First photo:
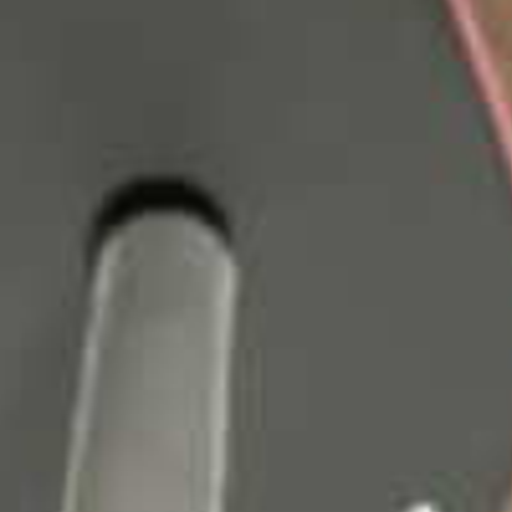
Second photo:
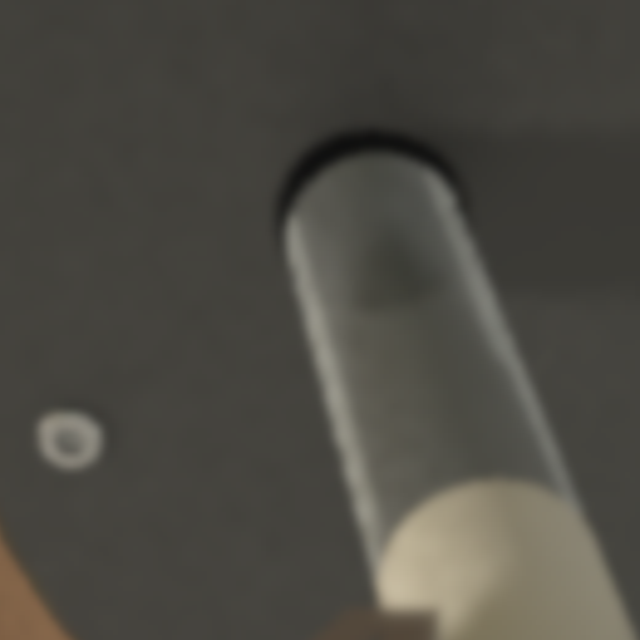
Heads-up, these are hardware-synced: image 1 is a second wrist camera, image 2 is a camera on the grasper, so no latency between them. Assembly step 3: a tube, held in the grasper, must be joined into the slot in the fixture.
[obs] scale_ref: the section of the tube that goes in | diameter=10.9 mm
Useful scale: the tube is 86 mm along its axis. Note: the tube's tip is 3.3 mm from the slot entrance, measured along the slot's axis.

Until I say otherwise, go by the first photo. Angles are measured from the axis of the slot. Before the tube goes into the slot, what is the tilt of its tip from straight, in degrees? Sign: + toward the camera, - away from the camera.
+6°
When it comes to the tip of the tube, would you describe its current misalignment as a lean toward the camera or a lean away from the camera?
Toward
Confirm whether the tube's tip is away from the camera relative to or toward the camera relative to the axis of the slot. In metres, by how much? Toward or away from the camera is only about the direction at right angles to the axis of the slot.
0.0003 m away
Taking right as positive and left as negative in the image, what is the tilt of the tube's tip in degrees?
3°
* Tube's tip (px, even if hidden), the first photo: (166, 270)
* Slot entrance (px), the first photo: (158, 250)
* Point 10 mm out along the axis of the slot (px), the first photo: (158, 302)
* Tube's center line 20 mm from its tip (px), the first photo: (152, 411)
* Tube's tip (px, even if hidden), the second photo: (373, 233)
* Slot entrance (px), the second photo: (373, 222)
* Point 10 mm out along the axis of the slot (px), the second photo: (375, 291)
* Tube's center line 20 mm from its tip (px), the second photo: (422, 377)
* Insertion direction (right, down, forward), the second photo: [-0.09, -0.62, 0.78]
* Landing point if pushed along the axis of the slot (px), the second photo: (373, 212)
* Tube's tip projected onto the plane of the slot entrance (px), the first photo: (166, 254)
